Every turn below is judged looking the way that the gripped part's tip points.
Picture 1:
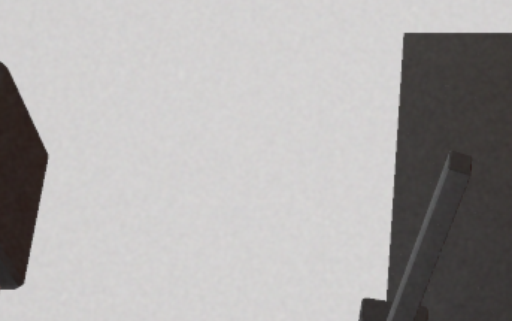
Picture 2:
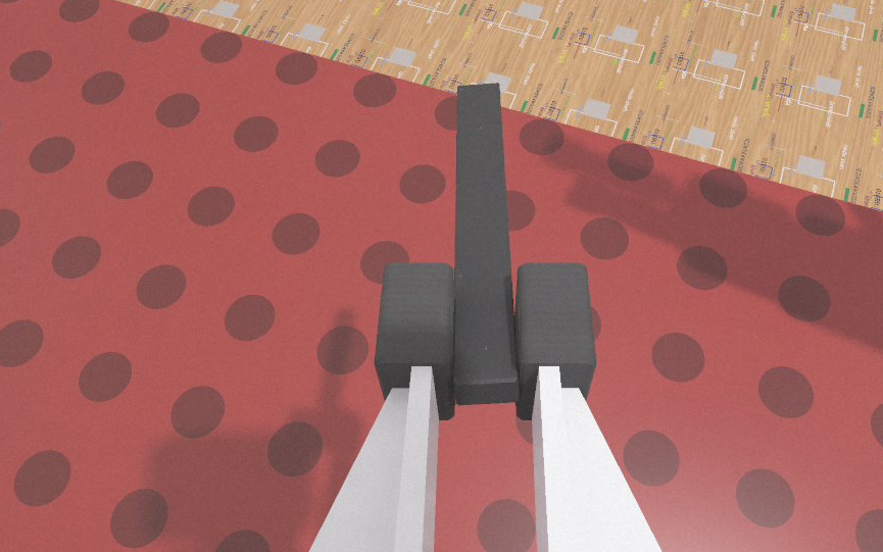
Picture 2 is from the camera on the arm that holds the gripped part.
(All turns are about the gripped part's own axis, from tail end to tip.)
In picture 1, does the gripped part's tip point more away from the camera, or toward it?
Toward

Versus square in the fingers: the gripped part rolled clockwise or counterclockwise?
Counterclockwise
